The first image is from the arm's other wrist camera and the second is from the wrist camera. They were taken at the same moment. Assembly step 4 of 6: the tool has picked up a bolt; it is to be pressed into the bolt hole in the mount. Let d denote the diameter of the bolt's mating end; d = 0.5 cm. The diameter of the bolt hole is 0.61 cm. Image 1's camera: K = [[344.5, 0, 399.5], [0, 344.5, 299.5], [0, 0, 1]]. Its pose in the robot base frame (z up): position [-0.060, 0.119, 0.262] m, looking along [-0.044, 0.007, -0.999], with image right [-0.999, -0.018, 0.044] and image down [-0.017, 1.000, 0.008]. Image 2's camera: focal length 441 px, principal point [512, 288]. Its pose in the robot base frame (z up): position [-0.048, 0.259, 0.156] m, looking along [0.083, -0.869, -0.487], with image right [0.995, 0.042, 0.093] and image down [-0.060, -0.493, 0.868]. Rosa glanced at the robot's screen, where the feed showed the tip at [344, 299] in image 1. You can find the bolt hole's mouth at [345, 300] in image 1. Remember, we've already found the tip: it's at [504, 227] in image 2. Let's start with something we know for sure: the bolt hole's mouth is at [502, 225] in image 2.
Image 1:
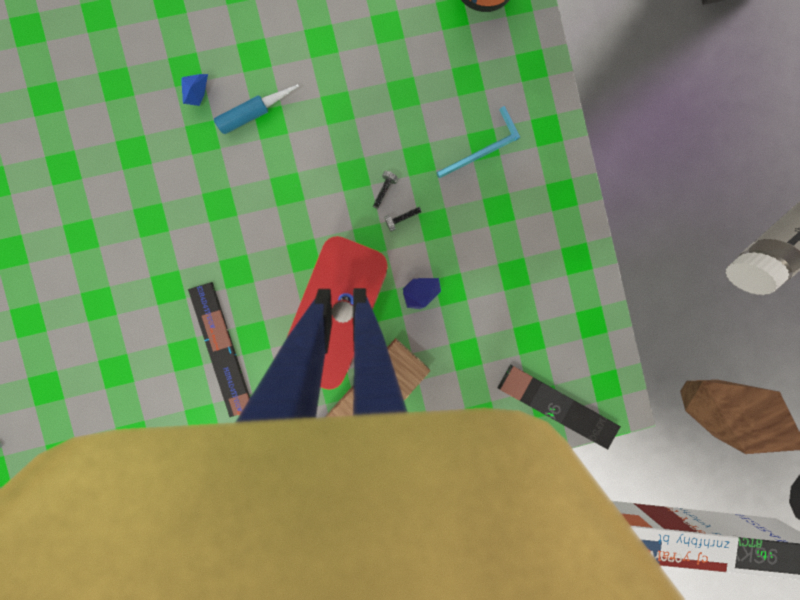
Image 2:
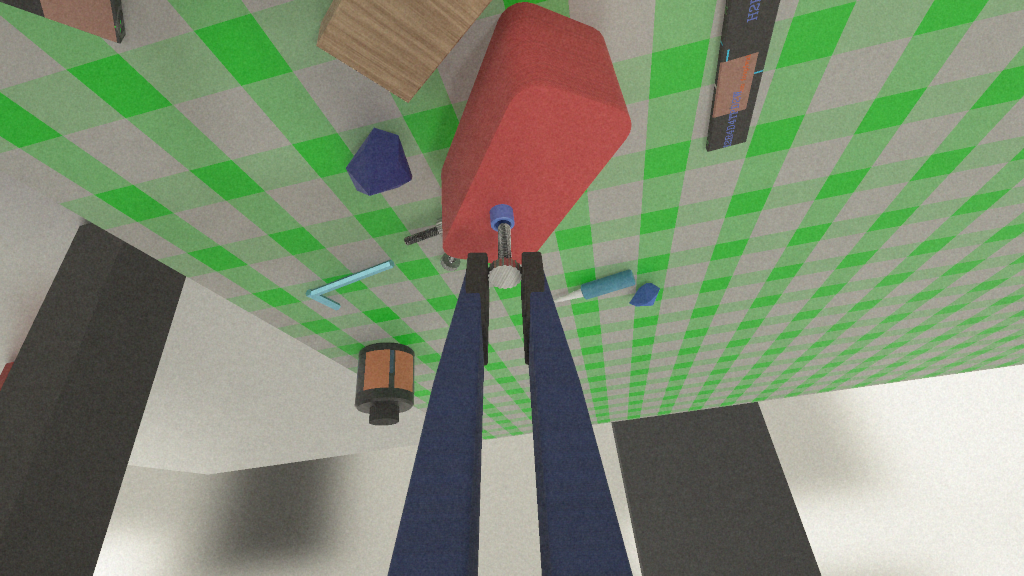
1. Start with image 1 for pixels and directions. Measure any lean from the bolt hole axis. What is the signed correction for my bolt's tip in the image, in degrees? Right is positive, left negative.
4°

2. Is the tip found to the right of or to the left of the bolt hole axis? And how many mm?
Left, 0.5 mm

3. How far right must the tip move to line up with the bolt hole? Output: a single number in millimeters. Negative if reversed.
+0.5

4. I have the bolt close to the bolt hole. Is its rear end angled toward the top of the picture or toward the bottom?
Bottom

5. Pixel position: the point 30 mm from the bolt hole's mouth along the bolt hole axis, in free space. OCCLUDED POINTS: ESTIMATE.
[339, 301]

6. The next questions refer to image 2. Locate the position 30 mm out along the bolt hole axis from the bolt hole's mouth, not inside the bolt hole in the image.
[509, 292]

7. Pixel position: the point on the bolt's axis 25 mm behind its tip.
[504, 273]

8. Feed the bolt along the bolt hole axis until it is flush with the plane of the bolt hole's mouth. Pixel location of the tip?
[504, 226]

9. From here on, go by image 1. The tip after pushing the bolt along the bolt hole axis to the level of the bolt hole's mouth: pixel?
[344, 299]

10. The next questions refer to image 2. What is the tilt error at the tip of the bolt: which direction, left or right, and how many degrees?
Right, 3°

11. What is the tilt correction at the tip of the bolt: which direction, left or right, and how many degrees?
Left, 3°

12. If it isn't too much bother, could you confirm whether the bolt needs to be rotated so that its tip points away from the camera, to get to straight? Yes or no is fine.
No

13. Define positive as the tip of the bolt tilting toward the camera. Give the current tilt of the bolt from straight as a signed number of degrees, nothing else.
-14
